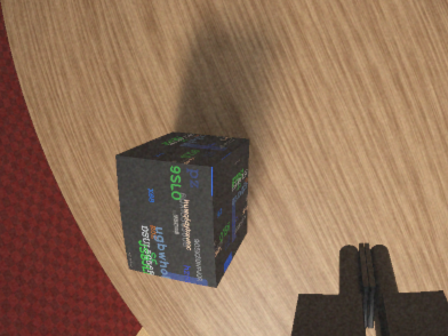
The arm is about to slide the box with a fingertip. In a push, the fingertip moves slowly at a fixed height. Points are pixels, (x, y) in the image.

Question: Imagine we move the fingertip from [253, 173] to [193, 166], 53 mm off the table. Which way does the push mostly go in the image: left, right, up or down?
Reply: left

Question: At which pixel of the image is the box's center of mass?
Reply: [189, 201]

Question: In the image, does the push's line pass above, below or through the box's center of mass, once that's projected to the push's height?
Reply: Above it

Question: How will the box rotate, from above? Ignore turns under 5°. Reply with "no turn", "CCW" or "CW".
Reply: CCW
